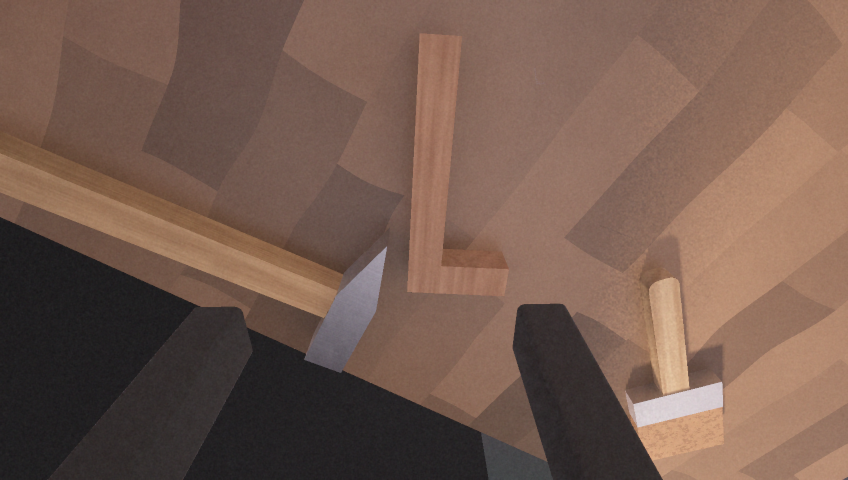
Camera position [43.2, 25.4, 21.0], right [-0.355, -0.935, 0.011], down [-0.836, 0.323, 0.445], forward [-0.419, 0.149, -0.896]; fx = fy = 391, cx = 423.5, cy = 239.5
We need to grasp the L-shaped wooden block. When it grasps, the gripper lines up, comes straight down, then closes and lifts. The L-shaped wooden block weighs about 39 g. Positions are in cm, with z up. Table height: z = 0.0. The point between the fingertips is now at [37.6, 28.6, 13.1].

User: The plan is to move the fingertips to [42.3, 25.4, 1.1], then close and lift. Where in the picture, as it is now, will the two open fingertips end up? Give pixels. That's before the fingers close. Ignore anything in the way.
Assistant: [354, 66] and [498, 65]

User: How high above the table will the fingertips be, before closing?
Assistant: 1.1 cm

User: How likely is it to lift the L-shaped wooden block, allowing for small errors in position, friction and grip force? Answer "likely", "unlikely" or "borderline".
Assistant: likely

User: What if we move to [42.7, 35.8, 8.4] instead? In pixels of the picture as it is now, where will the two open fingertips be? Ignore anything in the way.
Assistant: [30, 186] and [233, 184]

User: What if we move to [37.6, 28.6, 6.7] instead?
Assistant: [311, 225] and [479, 224]
